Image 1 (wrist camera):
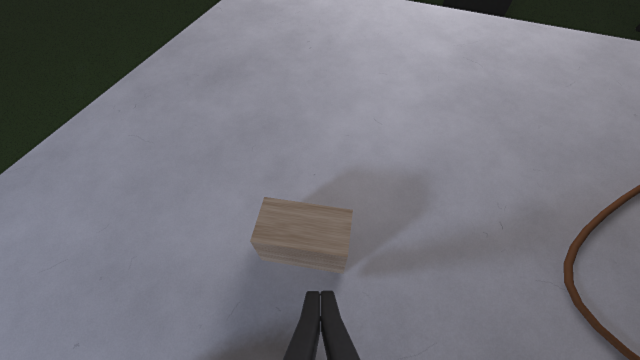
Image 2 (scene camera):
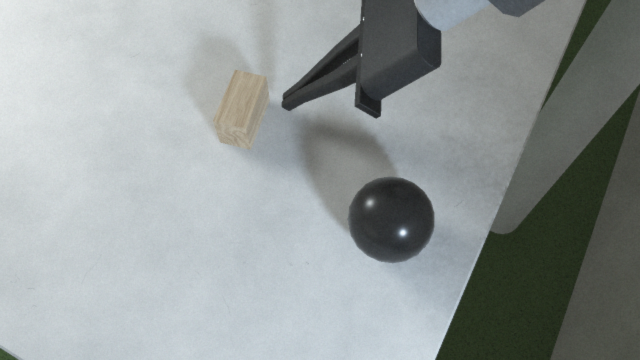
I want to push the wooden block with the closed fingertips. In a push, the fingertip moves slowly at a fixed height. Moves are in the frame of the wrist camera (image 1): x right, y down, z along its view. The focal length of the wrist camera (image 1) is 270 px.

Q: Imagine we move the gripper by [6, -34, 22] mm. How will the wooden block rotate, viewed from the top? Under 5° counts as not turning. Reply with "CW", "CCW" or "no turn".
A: CCW
